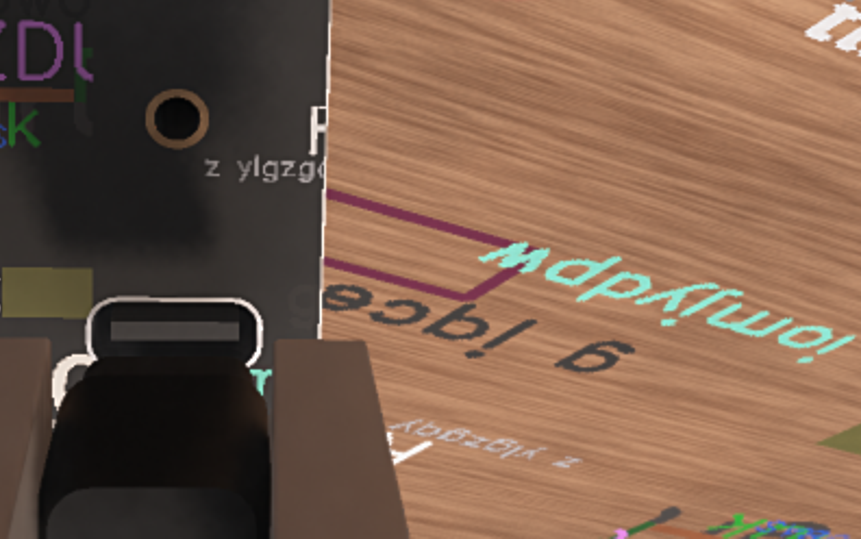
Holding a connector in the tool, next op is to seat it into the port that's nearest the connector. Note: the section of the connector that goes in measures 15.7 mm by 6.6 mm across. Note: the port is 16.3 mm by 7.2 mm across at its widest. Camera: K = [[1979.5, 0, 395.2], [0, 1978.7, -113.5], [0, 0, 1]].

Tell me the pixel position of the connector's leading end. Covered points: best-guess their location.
(167, 390)
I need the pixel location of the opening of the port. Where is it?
(174, 334)
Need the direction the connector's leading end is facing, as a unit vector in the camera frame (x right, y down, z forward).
[-0.08, -0.10, 0.99]
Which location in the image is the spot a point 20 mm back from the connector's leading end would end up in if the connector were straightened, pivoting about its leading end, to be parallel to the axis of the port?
(156, 509)
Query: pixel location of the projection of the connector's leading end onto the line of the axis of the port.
(169, 389)
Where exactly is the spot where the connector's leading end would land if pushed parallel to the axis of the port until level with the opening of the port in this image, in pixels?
(173, 335)
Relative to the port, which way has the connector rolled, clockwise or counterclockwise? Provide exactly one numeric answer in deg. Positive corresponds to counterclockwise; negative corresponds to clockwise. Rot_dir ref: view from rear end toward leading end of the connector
0.0
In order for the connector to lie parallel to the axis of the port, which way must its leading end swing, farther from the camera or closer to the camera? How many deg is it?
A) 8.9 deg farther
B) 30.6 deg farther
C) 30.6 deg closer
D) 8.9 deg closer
D
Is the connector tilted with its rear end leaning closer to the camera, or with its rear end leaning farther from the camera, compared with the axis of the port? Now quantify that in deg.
8.9 deg closer
